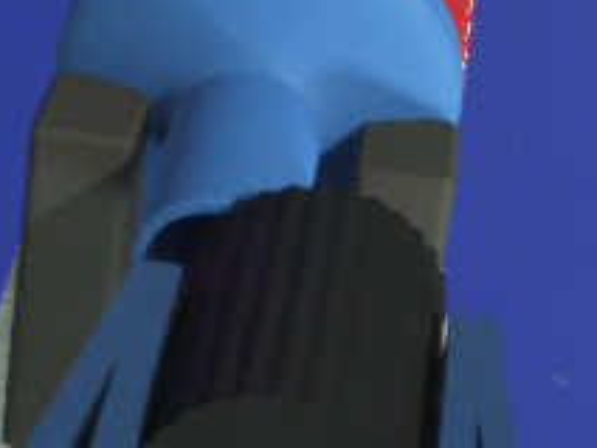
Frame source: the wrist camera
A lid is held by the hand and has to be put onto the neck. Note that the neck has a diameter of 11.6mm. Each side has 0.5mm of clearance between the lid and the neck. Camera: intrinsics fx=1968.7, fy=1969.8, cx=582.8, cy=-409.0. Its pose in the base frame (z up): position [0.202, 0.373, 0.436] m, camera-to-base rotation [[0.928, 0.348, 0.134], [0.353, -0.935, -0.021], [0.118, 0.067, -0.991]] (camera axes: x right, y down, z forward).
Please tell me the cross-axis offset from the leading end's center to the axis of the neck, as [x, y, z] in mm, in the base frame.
[-7.4, -1.0, -0.4]

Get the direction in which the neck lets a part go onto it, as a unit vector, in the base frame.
[0.00, 0.34, -0.94]

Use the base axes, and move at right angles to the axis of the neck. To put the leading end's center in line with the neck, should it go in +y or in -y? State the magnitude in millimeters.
1.0 mm -y

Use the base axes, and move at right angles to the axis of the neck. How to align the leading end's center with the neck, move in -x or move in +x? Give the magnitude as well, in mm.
7.4 mm -x
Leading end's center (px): [316, 289]
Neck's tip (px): [211, 267]
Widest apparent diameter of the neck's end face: 165 px
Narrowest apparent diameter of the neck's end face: 128 px
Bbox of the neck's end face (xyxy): [129, 201, 293, 331]
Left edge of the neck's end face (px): [130, 251]
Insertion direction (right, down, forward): [0.01, -0.38, 0.93]
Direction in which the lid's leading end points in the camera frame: [0.01, -0.38, 0.93]
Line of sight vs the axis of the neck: 42 degrees

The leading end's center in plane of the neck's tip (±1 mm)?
Yes
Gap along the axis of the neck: 0.2 mm
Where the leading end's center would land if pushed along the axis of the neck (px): [317, 287]
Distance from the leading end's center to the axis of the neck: 7.5 mm
